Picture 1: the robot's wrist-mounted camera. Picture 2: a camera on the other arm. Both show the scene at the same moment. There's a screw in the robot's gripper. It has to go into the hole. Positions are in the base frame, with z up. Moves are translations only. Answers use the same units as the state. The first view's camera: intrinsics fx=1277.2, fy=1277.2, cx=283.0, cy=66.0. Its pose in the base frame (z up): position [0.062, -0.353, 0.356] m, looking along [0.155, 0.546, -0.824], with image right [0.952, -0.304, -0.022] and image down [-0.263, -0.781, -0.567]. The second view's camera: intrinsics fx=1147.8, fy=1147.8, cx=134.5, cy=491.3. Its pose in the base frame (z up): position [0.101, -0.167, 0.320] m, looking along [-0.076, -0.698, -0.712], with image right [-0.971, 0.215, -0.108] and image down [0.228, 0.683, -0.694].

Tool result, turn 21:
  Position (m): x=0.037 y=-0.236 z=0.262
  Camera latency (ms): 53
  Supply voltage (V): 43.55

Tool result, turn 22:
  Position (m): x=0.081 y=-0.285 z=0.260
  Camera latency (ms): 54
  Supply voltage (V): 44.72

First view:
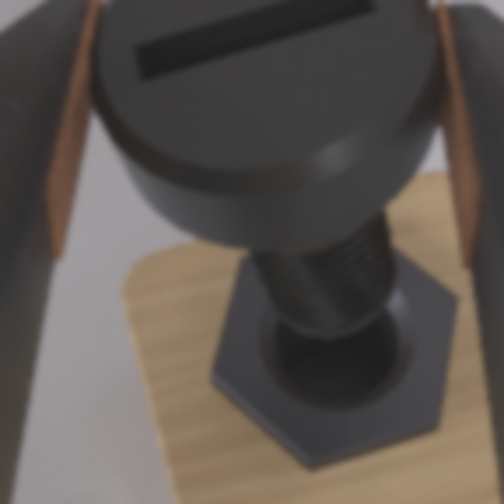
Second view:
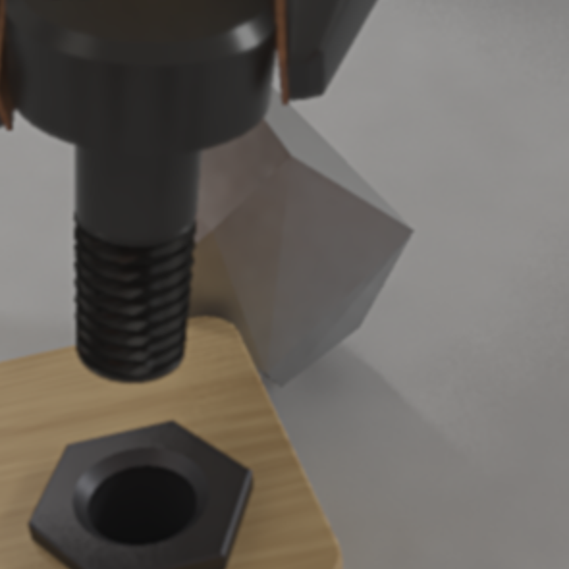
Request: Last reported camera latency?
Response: 54 ms
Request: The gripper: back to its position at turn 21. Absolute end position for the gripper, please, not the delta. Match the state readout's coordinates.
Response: x=0.037 y=-0.236 z=0.262
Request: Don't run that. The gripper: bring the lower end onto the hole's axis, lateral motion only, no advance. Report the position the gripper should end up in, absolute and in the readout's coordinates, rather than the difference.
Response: x=0.083 y=-0.282 z=0.260
